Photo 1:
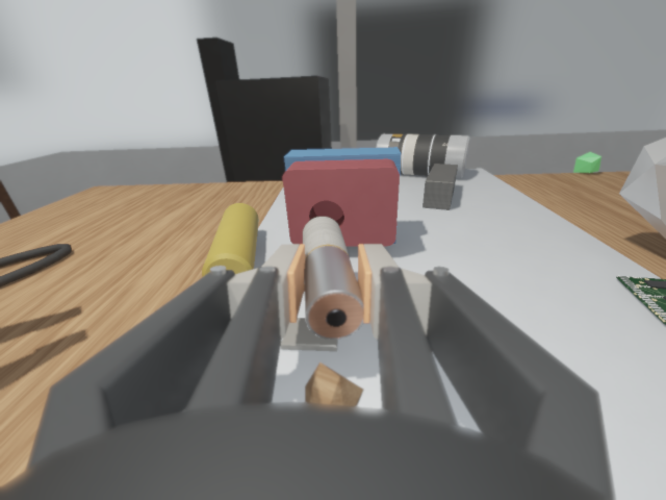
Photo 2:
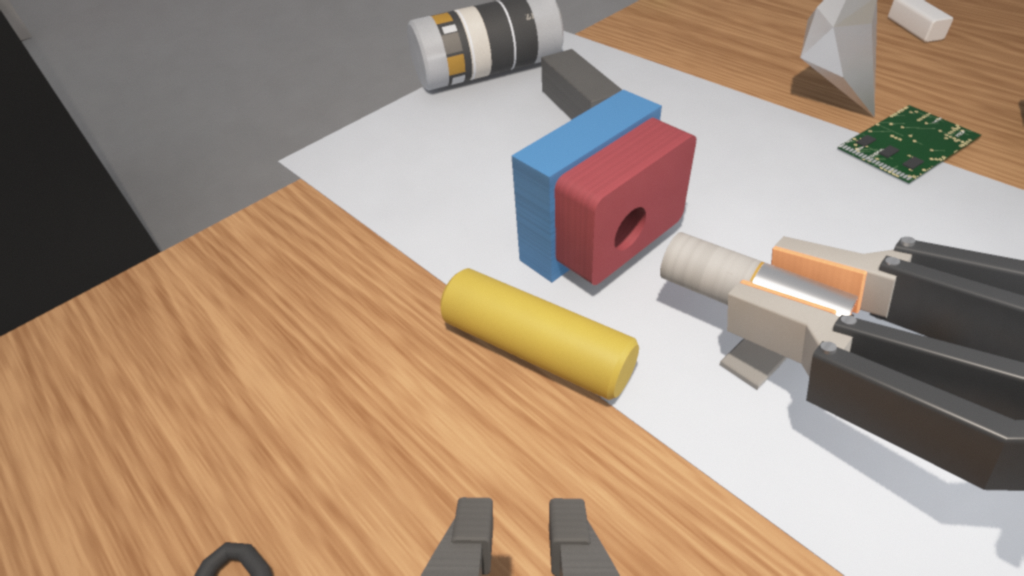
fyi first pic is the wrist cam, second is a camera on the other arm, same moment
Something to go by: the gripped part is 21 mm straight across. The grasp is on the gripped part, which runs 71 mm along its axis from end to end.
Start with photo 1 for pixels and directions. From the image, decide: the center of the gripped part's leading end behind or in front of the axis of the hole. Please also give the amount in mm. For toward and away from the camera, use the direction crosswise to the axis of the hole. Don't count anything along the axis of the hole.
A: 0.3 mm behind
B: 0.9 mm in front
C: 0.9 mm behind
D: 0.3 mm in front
C

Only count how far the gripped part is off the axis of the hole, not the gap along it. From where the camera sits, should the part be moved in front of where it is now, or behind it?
in front

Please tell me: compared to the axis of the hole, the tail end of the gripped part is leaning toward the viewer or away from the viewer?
Toward

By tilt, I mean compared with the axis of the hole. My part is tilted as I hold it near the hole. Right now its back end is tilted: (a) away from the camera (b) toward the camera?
b

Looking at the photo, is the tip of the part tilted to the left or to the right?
To the left.

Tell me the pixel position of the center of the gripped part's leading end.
(321, 234)

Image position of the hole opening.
(326, 217)

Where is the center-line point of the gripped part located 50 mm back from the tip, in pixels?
(330, 284)

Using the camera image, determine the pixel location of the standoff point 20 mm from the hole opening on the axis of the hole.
(323, 231)

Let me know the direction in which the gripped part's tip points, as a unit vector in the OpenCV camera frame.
[-0.10, -0.45, 0.89]

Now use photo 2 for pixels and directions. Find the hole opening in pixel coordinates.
(630, 229)

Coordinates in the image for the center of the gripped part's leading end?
(671, 255)

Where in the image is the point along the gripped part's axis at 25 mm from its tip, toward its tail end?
(728, 277)

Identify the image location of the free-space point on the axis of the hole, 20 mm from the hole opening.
(667, 250)

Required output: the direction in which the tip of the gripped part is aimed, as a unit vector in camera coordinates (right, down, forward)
[-0.80, -0.38, 0.47]

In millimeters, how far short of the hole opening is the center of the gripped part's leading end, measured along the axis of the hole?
22.3 mm

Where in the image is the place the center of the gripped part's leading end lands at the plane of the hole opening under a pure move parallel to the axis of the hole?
(629, 231)

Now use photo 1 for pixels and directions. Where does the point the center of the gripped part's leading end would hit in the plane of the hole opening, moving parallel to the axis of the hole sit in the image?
(325, 218)
